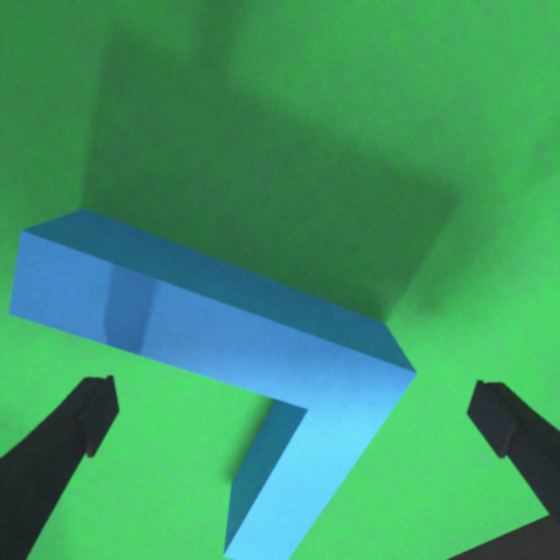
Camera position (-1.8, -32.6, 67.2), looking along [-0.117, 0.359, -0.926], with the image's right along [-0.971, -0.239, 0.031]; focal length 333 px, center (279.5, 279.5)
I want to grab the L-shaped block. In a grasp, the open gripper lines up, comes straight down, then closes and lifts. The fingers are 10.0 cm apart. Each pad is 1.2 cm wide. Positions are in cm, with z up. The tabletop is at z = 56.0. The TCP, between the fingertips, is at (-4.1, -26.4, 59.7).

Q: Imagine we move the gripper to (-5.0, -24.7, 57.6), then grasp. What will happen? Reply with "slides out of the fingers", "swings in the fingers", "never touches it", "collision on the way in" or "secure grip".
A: secure grip

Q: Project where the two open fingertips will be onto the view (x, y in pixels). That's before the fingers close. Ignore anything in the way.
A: (165, 393) and (439, 396)
